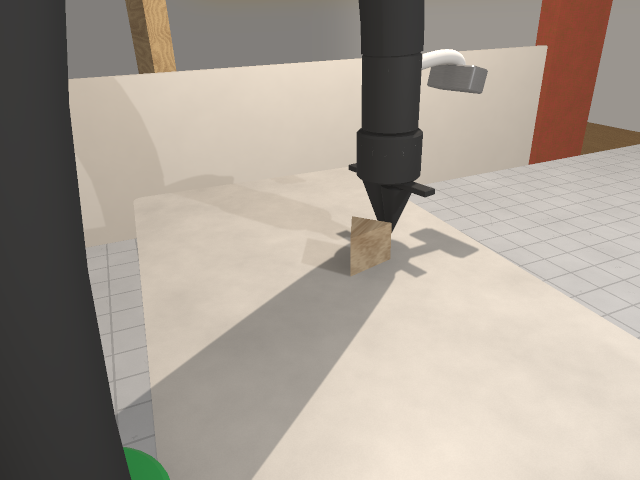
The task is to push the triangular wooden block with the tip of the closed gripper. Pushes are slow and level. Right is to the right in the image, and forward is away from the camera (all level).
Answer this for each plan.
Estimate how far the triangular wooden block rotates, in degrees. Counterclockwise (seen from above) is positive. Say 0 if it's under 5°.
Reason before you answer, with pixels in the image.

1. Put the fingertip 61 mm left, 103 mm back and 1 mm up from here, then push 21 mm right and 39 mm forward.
Center of mass: [364, 244]
Path: [331, 281] to [352, 259]
Looking along the push, its line passes 1 mm left of the center of mass.
That leaves almost no lever to turn it.
Answer: 0
